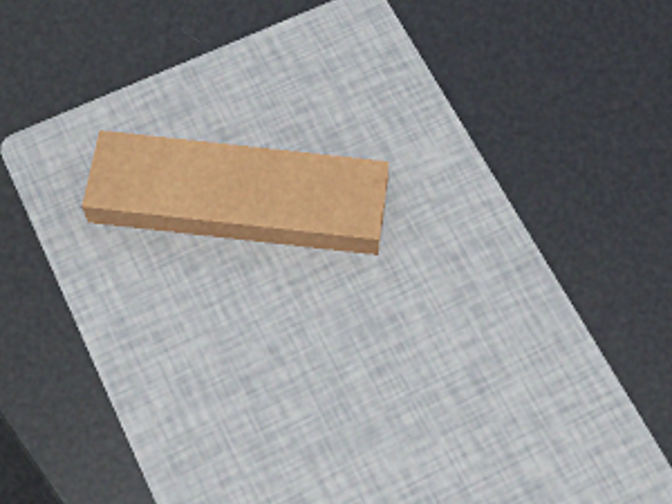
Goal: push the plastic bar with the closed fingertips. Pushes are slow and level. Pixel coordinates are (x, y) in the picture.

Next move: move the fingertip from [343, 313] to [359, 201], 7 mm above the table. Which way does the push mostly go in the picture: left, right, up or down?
up

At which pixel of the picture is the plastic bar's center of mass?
[237, 192]

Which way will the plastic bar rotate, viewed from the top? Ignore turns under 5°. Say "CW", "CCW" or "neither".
CCW
